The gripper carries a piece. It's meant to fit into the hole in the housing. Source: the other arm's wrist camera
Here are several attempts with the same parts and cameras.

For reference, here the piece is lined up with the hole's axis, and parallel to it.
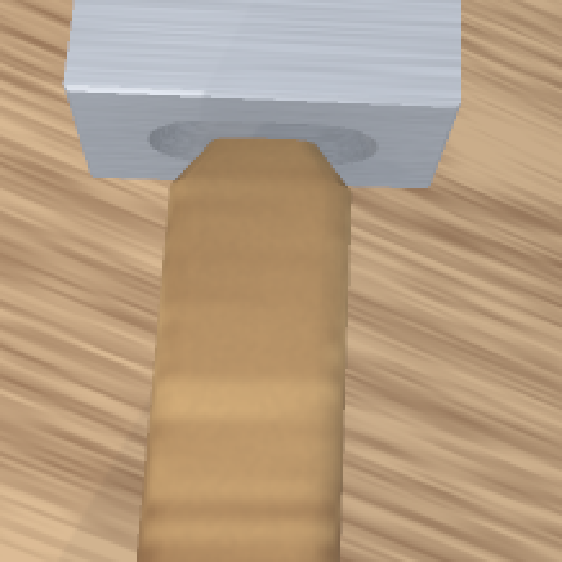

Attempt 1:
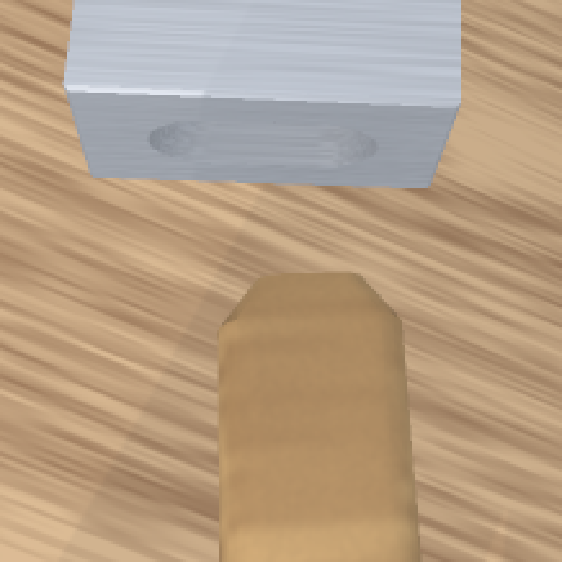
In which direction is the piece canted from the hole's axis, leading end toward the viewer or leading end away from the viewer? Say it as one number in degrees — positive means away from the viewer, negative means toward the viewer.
+7
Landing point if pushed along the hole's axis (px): [314, 154]

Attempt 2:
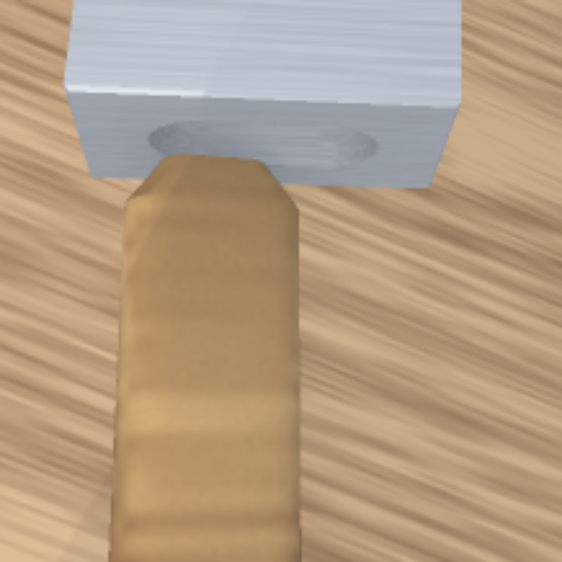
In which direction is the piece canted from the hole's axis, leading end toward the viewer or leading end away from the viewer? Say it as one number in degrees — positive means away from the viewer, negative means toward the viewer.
-1
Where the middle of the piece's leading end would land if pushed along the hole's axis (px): [214, 158]

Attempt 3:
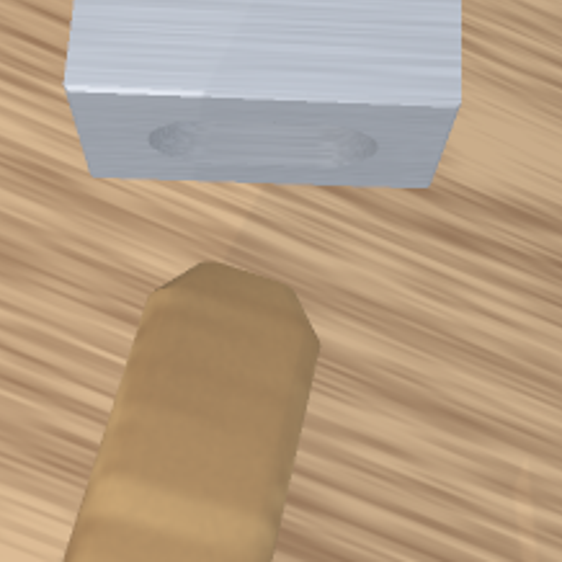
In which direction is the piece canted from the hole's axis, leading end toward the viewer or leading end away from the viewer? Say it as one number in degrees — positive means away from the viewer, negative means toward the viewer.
+16
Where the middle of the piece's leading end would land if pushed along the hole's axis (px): [252, 167]
